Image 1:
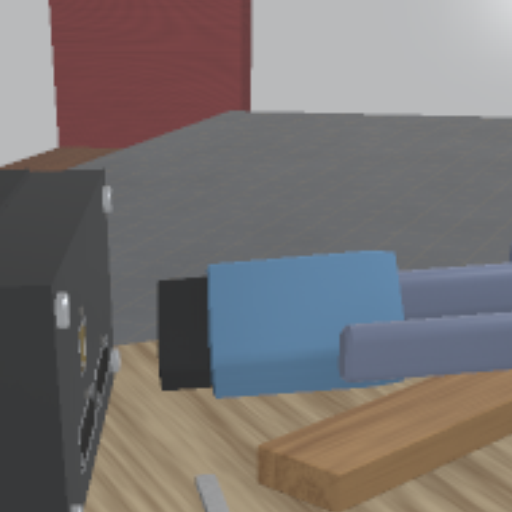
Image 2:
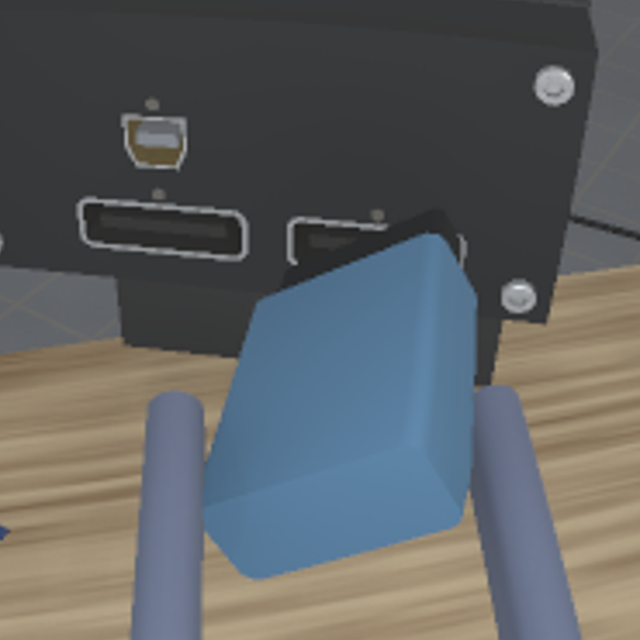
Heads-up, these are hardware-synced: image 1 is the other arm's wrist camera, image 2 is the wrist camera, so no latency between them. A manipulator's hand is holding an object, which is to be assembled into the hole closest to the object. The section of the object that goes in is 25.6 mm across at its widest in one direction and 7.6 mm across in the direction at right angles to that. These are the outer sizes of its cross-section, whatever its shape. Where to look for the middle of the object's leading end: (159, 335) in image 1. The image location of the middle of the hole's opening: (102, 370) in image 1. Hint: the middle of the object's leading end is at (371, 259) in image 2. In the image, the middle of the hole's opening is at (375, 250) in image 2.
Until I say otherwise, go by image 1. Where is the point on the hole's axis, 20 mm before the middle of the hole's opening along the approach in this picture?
(194, 368)
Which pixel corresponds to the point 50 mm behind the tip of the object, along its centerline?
(396, 316)
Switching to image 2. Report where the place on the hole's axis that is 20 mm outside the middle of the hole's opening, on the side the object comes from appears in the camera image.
(362, 332)
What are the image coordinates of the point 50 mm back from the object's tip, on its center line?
(326, 515)
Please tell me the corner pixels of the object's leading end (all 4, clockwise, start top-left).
(280, 270), (441, 204), (465, 247), (307, 309)
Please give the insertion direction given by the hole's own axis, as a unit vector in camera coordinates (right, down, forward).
[0.19, -0.64, 0.74]
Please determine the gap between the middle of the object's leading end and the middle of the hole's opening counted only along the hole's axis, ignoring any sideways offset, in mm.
13 mm
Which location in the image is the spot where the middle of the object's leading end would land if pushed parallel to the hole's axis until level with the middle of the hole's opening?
(379, 210)
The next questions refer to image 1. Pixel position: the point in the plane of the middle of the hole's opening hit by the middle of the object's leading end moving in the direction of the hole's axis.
(100, 336)
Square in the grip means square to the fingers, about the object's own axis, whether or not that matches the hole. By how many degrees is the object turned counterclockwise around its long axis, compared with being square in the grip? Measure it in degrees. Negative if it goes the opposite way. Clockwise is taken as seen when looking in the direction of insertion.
31
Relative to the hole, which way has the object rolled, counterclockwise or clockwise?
counterclockwise
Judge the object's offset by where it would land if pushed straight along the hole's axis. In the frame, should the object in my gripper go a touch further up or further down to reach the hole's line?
down
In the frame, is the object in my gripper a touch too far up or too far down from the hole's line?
up
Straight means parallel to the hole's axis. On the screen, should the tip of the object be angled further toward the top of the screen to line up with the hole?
Yes
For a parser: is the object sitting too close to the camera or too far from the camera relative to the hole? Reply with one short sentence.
It is too close to the camera.
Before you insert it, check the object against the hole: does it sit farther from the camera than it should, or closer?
Closer
